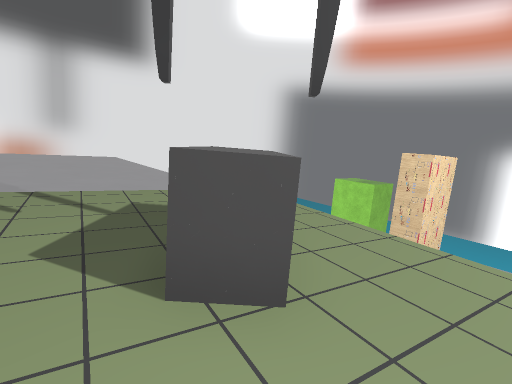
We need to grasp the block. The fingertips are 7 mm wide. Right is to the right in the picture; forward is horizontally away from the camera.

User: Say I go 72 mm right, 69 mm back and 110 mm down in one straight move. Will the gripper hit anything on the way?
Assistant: Yes
